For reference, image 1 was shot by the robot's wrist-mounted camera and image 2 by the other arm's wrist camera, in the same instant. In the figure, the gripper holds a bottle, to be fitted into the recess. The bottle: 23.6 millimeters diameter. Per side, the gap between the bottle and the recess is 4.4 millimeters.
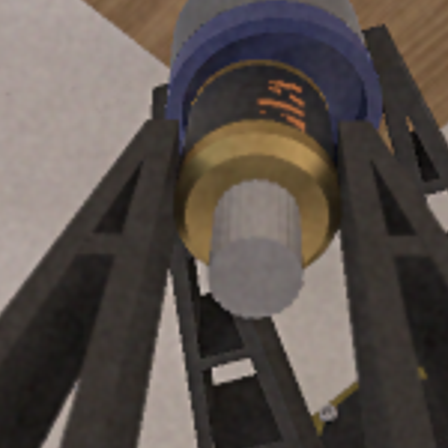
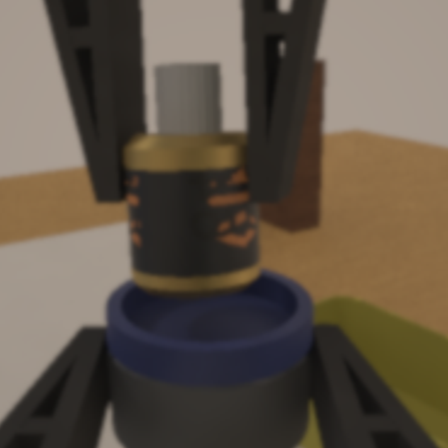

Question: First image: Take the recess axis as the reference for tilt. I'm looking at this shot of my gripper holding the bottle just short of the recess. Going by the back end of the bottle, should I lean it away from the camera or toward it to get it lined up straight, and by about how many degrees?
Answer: Away from the camera, 7°
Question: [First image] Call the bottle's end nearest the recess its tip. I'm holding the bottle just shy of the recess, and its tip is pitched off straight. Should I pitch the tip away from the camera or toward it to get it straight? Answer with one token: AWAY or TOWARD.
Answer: TOWARD
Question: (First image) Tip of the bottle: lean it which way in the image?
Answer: Left
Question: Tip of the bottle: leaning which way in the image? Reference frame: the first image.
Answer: Right
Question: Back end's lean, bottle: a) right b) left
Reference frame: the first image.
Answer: b
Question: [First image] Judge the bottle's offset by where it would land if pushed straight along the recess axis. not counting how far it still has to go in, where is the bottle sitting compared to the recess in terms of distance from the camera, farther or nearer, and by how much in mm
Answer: nearer, 1 mm
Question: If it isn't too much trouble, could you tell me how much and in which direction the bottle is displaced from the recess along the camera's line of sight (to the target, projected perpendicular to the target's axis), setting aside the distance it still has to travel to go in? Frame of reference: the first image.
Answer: 1 mm toward the camera
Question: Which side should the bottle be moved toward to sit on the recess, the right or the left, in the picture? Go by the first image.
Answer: right
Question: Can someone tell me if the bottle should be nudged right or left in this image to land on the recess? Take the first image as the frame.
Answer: It should be nudged right.
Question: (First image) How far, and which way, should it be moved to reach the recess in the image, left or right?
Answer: 3 mm right
